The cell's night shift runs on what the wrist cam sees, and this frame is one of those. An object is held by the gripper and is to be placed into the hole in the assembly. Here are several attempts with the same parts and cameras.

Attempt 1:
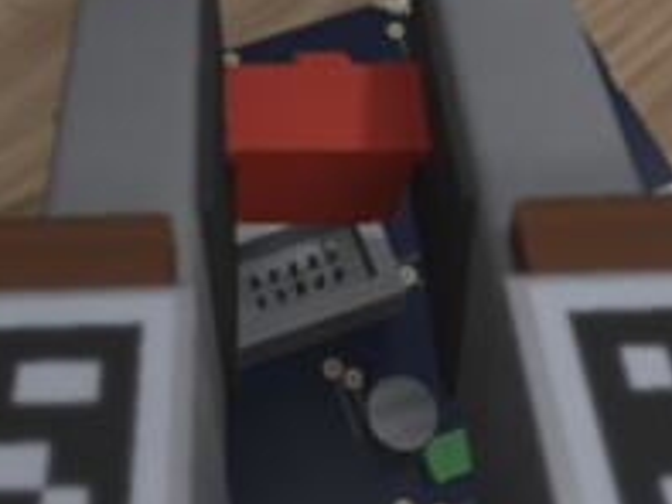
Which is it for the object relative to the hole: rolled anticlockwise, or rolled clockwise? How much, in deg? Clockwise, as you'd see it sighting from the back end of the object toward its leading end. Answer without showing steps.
clockwise, 17 degrees

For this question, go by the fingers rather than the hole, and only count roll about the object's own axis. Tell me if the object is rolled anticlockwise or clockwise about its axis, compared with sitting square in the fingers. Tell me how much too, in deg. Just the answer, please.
0 degrees

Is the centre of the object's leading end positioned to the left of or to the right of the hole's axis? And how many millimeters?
right, 1.7 mm

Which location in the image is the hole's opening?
[295, 263]

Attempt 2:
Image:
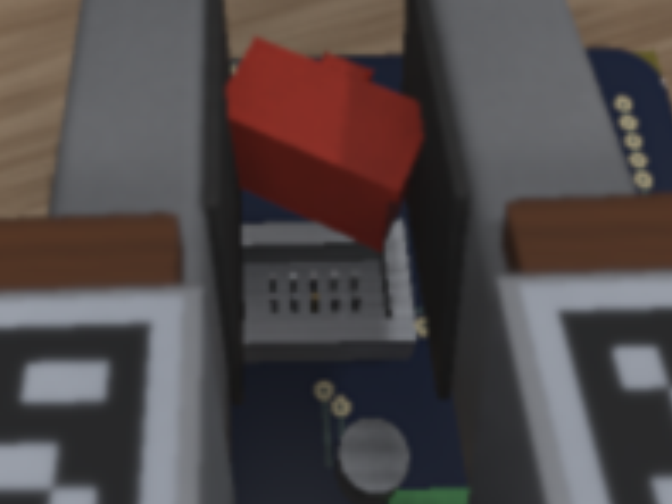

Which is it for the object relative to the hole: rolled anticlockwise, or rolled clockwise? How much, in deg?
clockwise, 28 degrees

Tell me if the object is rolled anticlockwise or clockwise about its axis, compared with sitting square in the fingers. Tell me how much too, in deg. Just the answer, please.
clockwise, 28 degrees

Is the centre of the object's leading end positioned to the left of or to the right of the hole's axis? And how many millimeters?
right, 0.1 mm

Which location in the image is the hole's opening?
[315, 280]

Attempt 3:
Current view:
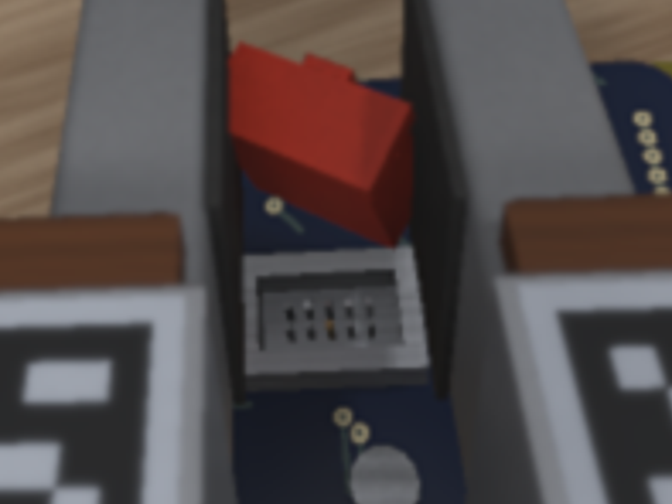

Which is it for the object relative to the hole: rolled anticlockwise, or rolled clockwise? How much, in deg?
clockwise, 31 degrees

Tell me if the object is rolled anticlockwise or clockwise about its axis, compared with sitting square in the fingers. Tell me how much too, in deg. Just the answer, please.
clockwise, 31 degrees

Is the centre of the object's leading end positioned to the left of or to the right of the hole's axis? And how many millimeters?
right, 3.0 mm

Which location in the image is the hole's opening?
[327, 309]

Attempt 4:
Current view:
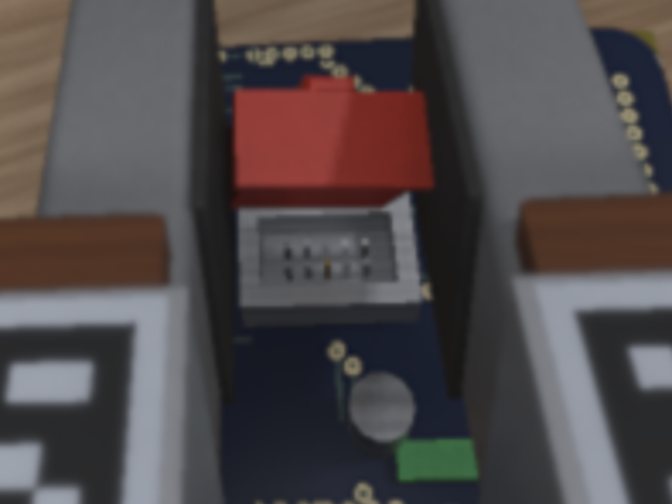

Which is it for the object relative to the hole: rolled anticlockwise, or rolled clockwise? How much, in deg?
0 degrees

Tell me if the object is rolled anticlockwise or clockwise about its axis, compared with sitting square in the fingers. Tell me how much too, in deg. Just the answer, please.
clockwise, 1 degree

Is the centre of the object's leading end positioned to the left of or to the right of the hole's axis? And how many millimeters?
left, 2.1 mm

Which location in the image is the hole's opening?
[326, 248]
